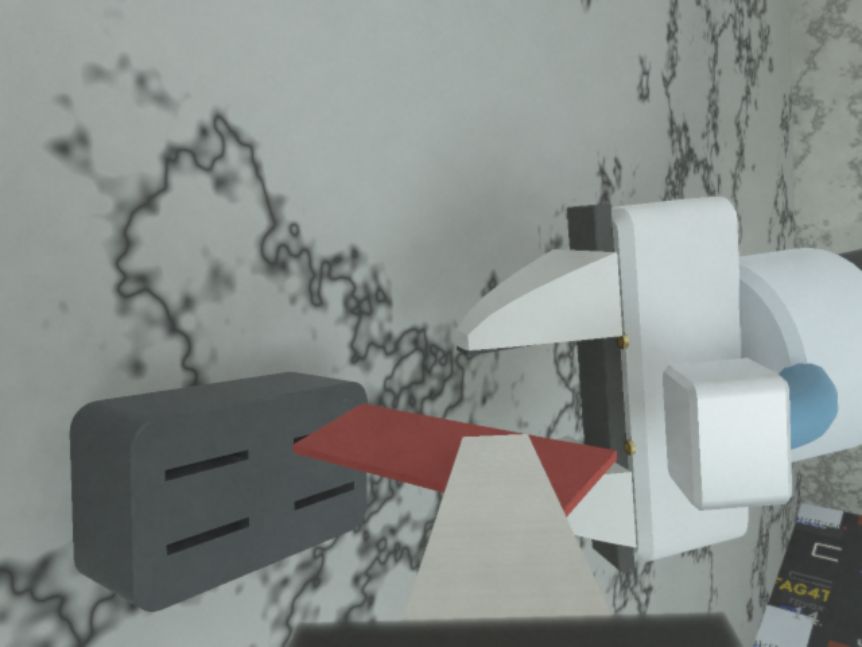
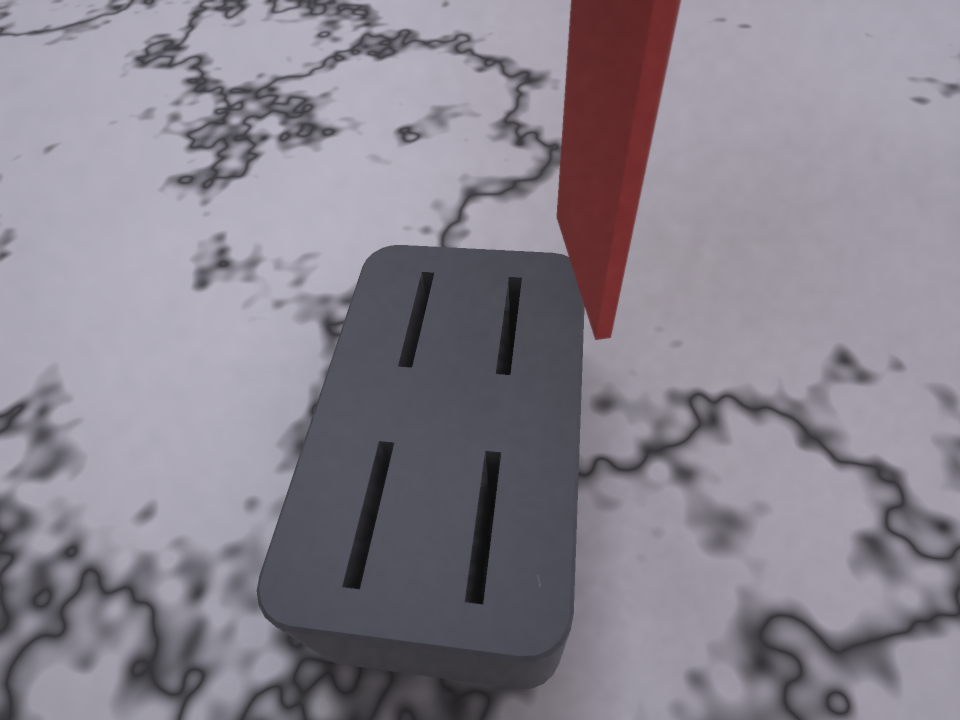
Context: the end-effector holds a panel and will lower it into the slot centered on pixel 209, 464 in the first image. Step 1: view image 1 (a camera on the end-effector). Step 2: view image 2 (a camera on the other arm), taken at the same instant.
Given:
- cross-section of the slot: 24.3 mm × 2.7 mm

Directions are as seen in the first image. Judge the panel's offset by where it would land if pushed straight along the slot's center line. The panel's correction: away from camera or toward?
Toward the camera.

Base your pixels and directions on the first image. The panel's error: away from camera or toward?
Away from the camera.

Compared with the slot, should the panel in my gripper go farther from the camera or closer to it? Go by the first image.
It should go closer to the camera.

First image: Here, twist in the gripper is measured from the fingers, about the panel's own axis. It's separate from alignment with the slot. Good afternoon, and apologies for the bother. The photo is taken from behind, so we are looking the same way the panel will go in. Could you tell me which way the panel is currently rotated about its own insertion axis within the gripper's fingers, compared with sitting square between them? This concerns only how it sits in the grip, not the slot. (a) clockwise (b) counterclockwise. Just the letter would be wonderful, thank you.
b

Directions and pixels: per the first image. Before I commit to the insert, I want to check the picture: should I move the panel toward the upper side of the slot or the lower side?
Move it toward the lower side in the picture.

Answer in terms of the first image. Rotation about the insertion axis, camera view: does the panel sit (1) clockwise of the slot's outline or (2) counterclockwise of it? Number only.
2
